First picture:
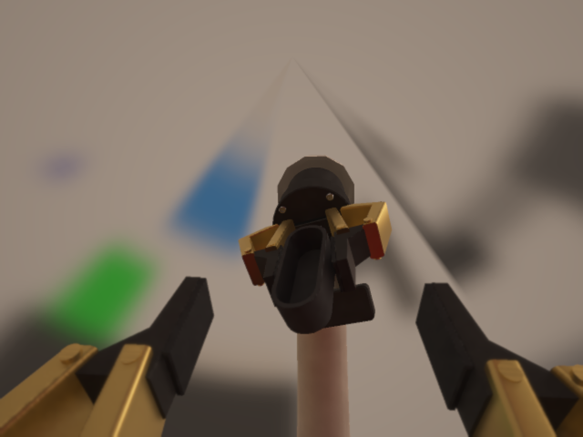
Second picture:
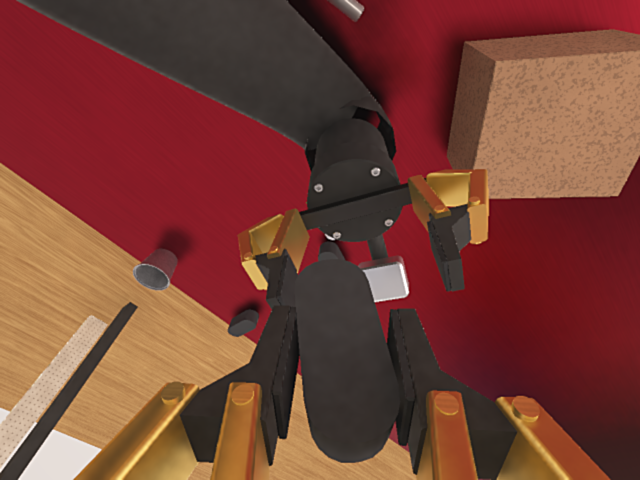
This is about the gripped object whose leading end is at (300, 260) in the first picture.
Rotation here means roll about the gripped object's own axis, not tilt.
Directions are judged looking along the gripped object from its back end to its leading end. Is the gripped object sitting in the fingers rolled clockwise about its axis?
no
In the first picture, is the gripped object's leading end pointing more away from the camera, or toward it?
toward
